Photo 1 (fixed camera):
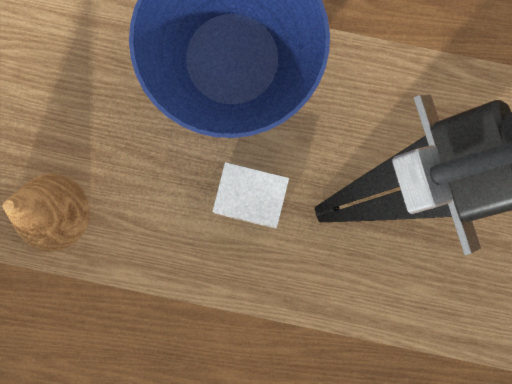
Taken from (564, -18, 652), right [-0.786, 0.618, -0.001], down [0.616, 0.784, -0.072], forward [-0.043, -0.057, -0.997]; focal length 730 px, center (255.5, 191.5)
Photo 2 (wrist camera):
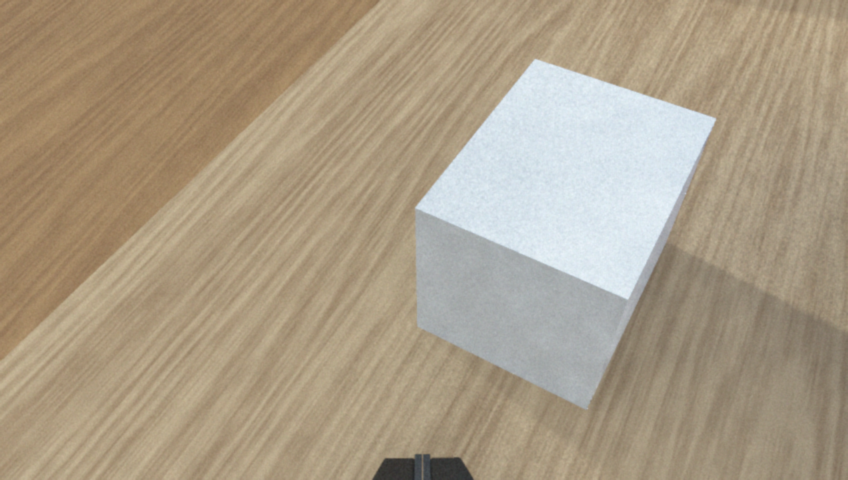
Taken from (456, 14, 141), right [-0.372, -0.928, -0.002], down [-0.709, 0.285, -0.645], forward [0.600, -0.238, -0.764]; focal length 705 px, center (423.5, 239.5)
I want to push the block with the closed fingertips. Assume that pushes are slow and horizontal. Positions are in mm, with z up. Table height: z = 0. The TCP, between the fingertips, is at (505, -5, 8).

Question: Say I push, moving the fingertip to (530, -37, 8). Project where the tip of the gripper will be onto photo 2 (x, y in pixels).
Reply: (512, 323)

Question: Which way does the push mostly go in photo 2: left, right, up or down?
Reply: up

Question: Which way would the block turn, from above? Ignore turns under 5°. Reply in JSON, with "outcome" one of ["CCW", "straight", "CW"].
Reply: {"outcome": "straight"}

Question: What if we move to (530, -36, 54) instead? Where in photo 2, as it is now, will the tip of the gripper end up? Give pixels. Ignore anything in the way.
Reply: (529, 178)
